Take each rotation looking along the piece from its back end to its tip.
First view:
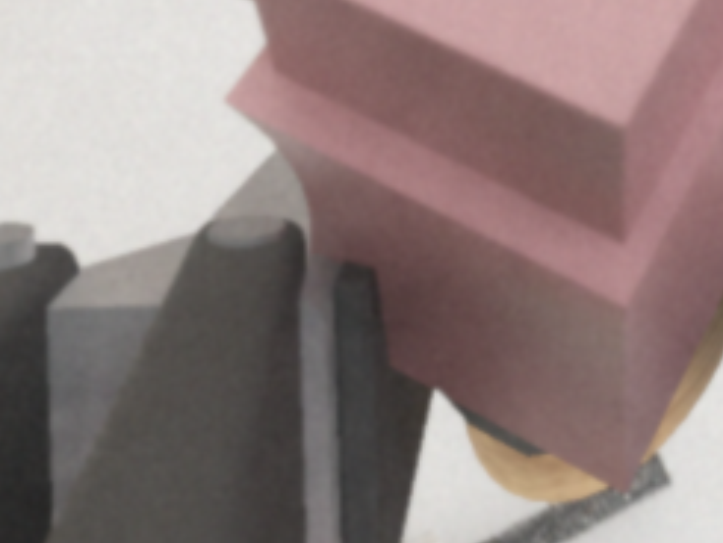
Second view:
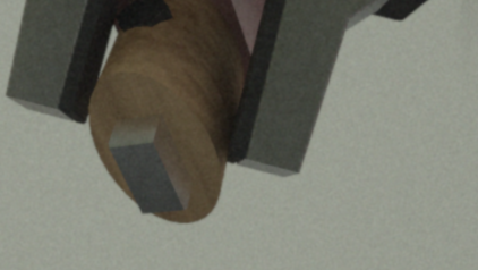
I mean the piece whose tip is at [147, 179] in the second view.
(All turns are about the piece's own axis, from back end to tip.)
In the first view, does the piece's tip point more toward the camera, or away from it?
Away
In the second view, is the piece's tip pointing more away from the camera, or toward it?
Toward
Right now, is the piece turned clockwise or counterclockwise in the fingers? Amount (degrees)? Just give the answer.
Clockwise, 29 degrees
